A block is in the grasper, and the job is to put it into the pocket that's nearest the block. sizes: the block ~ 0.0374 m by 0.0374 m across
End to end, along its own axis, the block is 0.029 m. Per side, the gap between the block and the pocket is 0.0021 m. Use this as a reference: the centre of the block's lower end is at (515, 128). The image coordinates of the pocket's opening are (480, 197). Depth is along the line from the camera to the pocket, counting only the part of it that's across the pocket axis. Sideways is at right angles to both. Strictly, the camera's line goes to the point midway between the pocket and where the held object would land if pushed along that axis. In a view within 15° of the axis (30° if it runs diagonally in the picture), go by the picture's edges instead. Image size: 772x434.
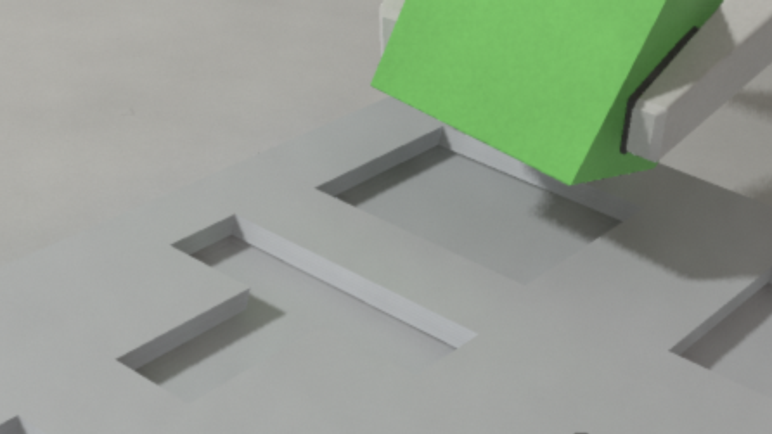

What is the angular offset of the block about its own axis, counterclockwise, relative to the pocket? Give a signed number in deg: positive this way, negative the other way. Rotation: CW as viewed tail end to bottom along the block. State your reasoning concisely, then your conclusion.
Across its bottom, its midline runs from (422, 83) to (614, 177)
Matched to the pocket, that would run from (423, 83) to (614, 177)
So it's rolled about 1° counterclockwise
=> 1
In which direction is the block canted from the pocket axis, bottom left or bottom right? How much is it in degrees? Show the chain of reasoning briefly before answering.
Bottom at (515, 128)
20 mm back along its center line: (571, 10)
If it were straight, that would be at (550, 9)
The difference has a component of 21.1 px right
At about 6.54 px/mm, that's 21.1 / 6.54 = 3.2 mm
Its tail end leans asin(3.2 / 20) = 9° that way, so its bottom points left
=> 9° left
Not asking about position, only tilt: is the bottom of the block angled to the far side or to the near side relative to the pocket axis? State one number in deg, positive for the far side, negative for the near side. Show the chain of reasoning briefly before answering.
If it were straight, the block would be seen about 68° from end-on
It's seen about 79° from end-on
Its tail end leans 79 - 68 = 11° to the far side, so its bottom points to the near side
=> -11
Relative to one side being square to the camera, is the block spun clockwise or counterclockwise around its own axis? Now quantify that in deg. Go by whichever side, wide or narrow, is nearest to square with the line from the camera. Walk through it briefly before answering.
Across its bottom, its midline runs from (422, 83) to (614, 177)
Square to the camera, that would run from (410, 87) to (622, 171)
So it's rolled about 20° clockwise
=> 20° clockwise
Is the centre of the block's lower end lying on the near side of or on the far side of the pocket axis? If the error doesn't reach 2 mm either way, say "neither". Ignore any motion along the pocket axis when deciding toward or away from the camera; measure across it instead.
neither
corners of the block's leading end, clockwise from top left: (369, 86), (470, 81), (654, 169), (569, 186)
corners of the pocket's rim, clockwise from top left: (313, 188), (443, 125), (644, 207), (525, 285)
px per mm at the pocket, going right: 5.9
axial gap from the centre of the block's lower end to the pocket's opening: 13.8 mm
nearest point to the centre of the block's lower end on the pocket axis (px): (501, 123)
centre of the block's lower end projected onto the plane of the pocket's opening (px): (492, 203)
